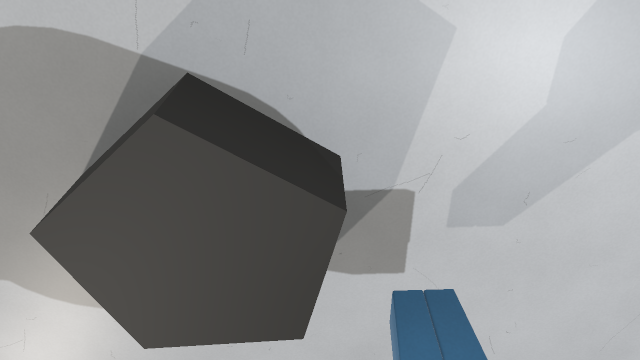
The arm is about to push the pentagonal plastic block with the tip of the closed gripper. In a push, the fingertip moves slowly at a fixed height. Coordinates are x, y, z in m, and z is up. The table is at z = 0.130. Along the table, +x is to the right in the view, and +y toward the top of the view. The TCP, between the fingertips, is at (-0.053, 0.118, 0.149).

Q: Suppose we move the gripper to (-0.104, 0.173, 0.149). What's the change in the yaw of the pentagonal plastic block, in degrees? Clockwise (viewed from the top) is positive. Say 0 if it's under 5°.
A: -44

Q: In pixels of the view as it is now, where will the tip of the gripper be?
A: (229, 147)

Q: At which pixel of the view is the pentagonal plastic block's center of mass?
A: (209, 228)
